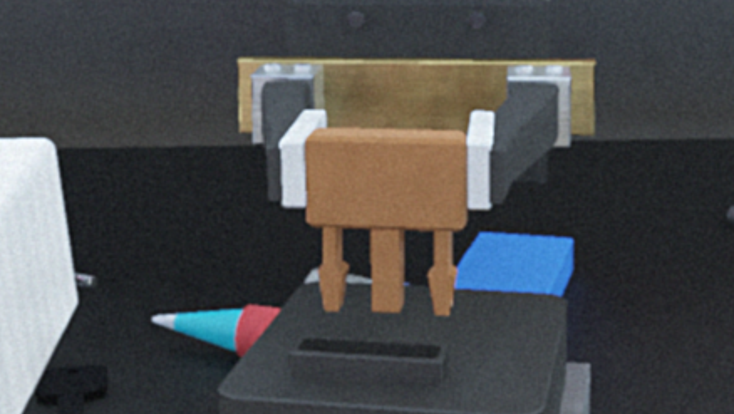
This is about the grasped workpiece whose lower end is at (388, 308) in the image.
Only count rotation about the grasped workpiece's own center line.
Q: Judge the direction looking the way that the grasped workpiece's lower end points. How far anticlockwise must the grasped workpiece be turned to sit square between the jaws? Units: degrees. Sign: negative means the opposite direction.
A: 3
